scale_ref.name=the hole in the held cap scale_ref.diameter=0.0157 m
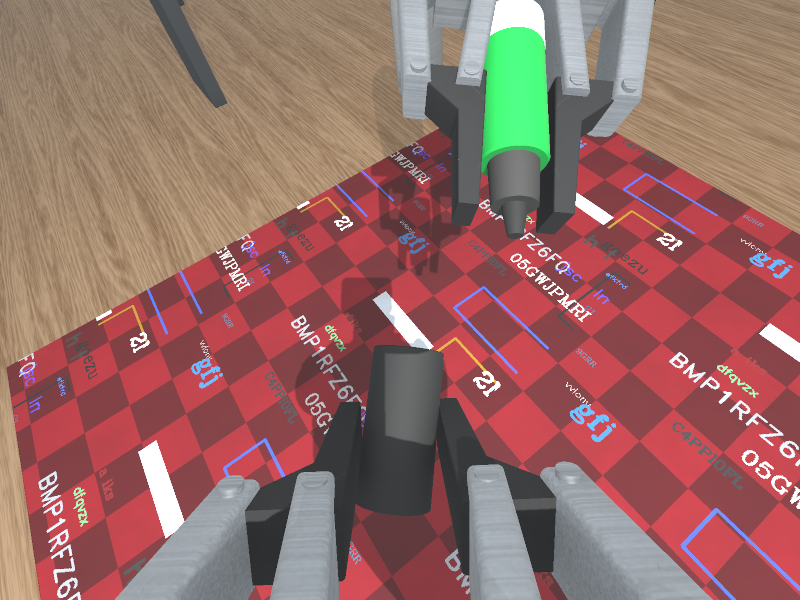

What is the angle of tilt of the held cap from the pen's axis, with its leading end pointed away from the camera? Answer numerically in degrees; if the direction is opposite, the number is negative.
1

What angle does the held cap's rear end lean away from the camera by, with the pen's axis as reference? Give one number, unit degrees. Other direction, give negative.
-1

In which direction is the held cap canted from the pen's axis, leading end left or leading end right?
right

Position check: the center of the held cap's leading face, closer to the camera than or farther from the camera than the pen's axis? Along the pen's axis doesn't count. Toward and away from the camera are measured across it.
farther

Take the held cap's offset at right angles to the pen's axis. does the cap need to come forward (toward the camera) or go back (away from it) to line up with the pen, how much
forward, 4 mm

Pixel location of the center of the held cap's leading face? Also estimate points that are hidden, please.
[408, 350]

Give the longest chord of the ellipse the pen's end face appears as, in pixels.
17 px

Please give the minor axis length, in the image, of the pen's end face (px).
6 px

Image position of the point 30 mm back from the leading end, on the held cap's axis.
[396, 464]

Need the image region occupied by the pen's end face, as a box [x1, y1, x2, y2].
[507, 233, 523, 238]

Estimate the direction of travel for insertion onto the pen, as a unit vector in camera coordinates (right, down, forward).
[0.04, -0.97, 0.23]

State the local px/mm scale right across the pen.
3.7

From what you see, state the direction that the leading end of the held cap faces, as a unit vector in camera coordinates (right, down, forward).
[0.11, -0.97, 0.24]

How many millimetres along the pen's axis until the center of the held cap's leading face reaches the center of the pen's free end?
32 mm

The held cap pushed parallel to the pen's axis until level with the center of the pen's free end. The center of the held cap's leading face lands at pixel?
[412, 242]
